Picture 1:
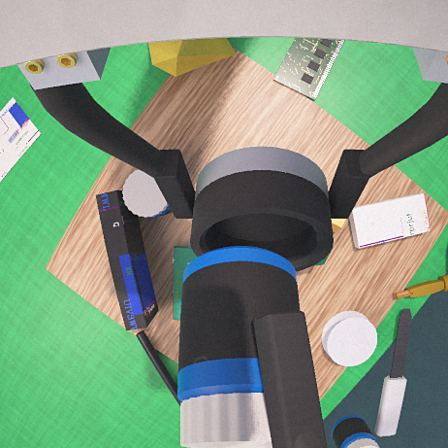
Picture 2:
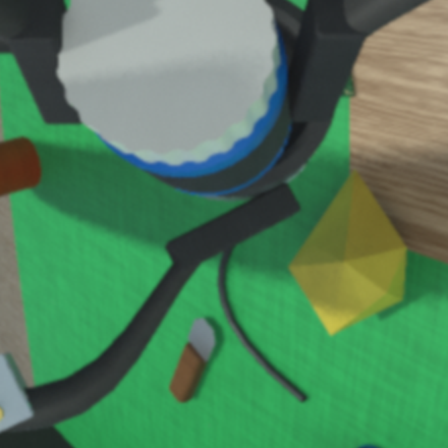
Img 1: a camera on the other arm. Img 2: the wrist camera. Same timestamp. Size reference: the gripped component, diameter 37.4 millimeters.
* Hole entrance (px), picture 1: [261, 247]
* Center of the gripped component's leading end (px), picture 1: [239, 273]
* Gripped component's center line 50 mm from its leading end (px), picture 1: [243, 426]
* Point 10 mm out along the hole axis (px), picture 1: [261, 271]
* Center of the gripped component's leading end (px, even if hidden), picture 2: [209, 114]
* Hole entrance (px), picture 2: [231, 83]
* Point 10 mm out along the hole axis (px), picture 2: [232, 72]
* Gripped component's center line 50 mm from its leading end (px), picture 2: [169, 52]
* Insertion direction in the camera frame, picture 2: [0.06, 0.16, 0.99]
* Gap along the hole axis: 15 mm
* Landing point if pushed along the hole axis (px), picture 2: [211, 127]
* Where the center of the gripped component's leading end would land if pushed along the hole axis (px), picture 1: [240, 234]
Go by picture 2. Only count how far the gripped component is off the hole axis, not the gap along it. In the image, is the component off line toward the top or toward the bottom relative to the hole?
Toward the bottom
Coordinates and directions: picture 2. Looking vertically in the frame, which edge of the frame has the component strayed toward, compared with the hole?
The bottom edge
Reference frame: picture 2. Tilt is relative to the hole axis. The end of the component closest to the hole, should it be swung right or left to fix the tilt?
It should be swung left.
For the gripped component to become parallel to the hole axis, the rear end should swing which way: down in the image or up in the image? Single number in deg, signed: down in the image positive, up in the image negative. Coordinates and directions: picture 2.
0
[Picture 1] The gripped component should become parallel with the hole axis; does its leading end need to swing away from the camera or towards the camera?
Towards
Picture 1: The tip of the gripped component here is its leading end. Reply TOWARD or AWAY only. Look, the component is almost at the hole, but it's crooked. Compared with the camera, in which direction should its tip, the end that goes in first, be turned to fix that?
TOWARD
